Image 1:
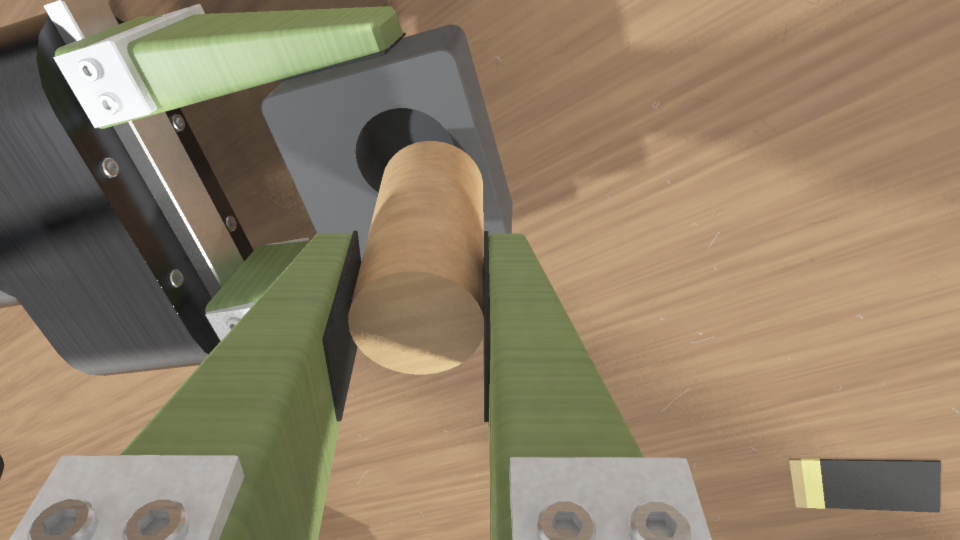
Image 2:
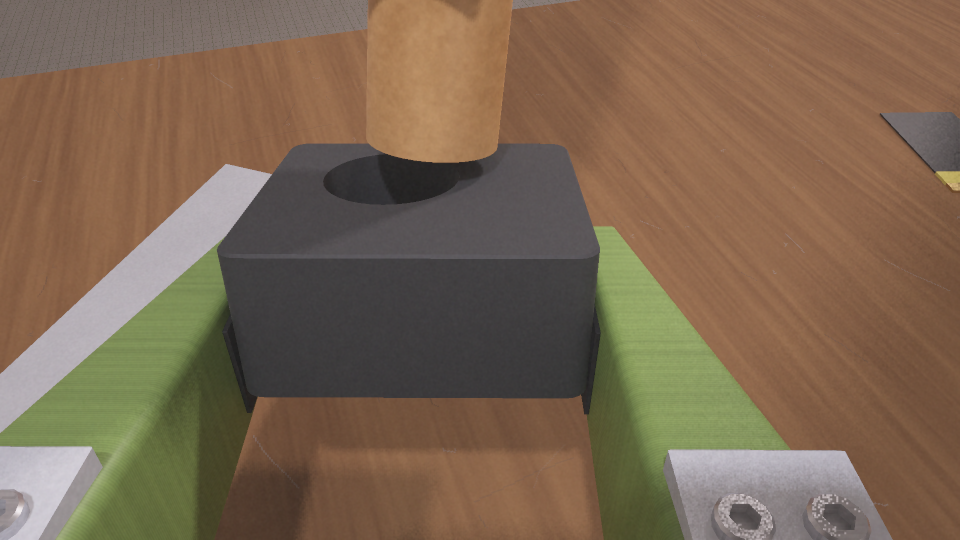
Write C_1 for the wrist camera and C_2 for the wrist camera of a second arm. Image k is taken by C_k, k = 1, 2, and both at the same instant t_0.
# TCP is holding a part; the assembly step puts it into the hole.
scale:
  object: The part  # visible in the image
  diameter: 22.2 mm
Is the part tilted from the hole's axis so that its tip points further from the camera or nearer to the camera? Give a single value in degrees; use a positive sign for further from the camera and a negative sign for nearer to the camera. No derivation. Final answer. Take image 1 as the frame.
-3

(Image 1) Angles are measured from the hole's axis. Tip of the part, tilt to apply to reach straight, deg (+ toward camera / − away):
-3°

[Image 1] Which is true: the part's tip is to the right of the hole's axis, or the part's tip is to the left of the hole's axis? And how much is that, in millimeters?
Right, 7.8 mm

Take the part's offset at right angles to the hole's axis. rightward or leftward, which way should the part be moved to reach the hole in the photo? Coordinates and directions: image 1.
leftward

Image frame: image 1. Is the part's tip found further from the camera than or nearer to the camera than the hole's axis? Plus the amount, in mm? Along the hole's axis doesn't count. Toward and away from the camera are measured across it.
Further, 2.6 mm

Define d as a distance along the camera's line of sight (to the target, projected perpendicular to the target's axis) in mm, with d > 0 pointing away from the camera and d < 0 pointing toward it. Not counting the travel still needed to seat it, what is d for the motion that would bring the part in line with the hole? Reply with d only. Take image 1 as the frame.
-2.6

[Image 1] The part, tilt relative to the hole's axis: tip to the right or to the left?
Left

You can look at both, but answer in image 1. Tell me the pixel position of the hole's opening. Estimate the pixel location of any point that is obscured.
[405, 157]

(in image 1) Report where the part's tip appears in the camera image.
[432, 187]

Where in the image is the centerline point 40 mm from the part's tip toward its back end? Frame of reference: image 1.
[419, 301]

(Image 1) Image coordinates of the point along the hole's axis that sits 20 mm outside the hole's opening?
[390, 195]

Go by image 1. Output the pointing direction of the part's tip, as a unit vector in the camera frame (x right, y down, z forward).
[0.00, -0.58, 0.82]

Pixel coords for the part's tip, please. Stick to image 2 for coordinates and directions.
[432, 140]

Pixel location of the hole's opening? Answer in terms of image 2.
[391, 176]

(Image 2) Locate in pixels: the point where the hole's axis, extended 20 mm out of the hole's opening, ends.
[383, 54]

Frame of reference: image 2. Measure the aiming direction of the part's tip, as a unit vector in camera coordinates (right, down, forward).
[-0.09, 0.89, 0.45]

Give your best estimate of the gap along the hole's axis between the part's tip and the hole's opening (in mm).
4.6 mm

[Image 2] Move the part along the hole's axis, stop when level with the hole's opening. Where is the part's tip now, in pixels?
[433, 166]

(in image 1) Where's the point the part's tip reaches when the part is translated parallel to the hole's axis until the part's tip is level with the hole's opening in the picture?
[435, 178]
